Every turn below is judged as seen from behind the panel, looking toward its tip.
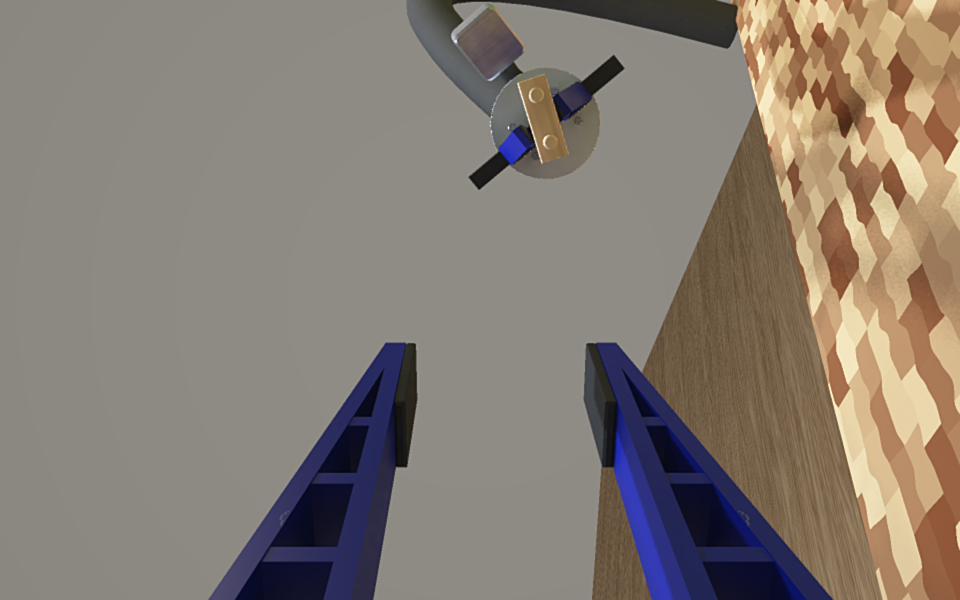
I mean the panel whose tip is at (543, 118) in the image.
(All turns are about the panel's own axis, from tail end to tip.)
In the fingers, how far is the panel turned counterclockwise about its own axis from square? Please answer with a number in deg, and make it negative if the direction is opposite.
22.0
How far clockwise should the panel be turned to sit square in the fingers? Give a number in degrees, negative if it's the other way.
22.0
